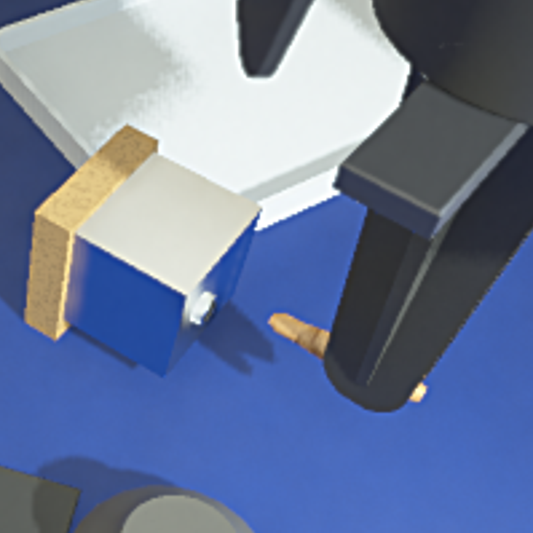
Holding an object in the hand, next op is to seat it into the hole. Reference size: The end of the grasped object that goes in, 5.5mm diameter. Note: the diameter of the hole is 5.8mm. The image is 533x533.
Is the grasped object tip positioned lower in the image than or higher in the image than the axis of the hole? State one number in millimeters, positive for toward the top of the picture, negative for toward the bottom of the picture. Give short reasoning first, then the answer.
Tip at (271, 318), hole at (209, 311)
Gap along the axis ≈ 14.9 mm
Pushed straight in, it lands at (222, 291)
Its miss has a component of 24.2 px toward the top of the picture
Scale that way ≈ 3.77 px/mm
Offset = 24.2 / 3.77 = 6.4 mm
Final answer: 6.4
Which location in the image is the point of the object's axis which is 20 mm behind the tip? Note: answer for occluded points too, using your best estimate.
(341, 353)
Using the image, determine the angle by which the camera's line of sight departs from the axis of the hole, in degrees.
79
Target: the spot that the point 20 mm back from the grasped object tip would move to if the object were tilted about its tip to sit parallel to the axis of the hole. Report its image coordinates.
(340, 355)
